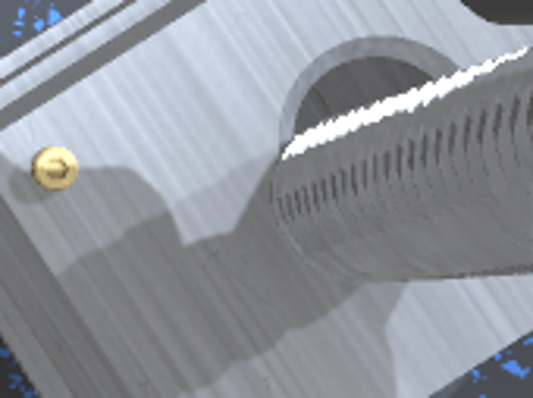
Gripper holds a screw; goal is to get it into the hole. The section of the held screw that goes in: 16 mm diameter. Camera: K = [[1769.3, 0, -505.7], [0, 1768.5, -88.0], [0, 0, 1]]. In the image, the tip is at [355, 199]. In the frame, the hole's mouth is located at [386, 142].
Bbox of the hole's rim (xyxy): [299, 56, 474, 228]
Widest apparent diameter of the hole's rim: 179 px
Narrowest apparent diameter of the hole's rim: 168 px
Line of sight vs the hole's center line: 24°
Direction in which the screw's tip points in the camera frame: [0.13, 0.22, 0.97]
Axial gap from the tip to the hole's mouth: 1.4 mm
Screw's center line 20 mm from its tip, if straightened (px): [464, 212]
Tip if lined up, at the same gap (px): [393, 142]
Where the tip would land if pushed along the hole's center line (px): [349, 198]

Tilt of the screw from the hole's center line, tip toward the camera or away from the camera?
Away

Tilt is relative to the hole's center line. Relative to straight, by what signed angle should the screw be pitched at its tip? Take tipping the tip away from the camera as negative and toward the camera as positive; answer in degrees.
+6°

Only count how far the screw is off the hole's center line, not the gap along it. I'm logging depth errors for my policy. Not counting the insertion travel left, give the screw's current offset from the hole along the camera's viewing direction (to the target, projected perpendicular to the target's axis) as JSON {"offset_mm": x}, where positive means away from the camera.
{"offset_mm": -3.3}

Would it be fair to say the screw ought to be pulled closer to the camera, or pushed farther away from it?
pushed

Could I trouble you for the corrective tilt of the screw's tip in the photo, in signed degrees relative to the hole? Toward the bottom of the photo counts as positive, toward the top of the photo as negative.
-6°

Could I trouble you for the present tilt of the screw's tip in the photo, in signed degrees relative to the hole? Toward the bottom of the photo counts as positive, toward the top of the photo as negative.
+6°

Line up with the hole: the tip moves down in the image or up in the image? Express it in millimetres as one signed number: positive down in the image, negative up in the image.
-5.6

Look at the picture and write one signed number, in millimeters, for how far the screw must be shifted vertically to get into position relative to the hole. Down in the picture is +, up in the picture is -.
-5.6 mm
